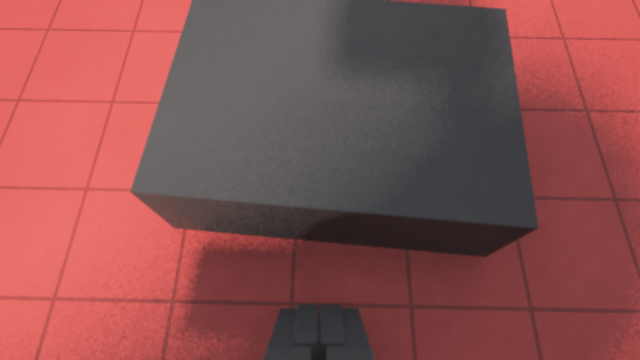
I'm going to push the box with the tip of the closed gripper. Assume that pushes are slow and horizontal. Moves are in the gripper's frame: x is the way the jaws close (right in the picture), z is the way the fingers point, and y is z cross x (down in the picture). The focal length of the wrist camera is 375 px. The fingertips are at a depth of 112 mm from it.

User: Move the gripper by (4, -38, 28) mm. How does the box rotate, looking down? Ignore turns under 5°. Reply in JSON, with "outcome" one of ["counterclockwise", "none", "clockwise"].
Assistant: {"outcome": "none"}
